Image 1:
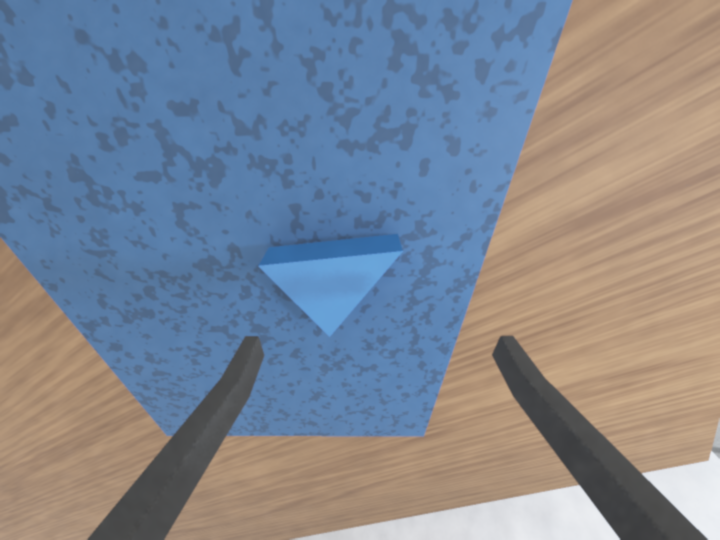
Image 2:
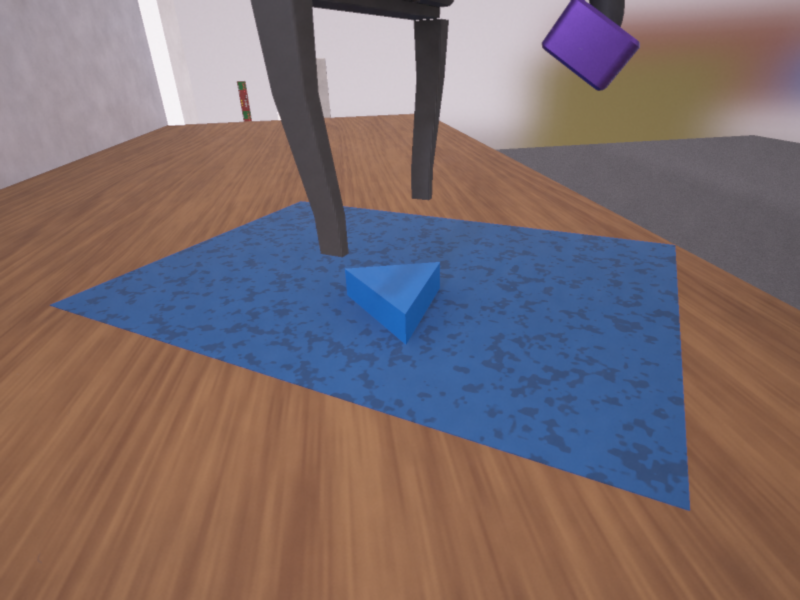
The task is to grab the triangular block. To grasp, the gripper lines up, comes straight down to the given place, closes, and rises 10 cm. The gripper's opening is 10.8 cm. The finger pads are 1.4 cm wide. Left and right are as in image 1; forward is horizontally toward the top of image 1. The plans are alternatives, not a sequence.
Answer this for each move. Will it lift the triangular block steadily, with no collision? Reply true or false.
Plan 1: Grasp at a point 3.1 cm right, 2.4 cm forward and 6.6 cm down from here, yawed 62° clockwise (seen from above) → false
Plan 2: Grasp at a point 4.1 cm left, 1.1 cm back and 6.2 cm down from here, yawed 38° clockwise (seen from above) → true
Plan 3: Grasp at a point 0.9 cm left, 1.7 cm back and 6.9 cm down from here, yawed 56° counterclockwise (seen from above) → true
